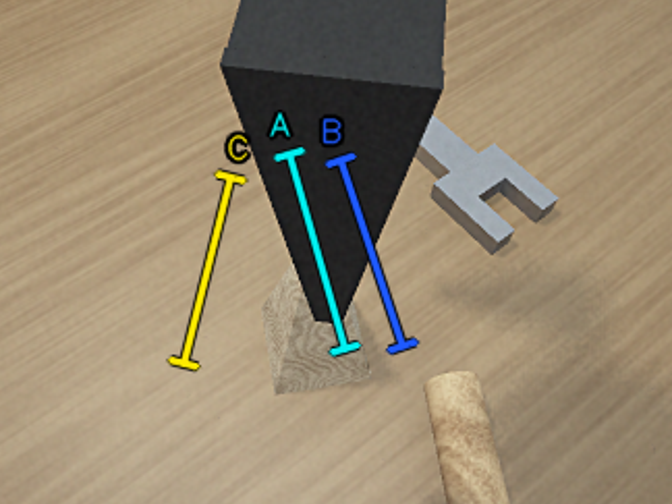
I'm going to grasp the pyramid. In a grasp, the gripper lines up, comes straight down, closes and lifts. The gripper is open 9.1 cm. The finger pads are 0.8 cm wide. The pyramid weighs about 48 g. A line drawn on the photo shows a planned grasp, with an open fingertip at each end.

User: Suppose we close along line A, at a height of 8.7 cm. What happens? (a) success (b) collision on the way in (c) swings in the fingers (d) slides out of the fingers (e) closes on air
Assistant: a
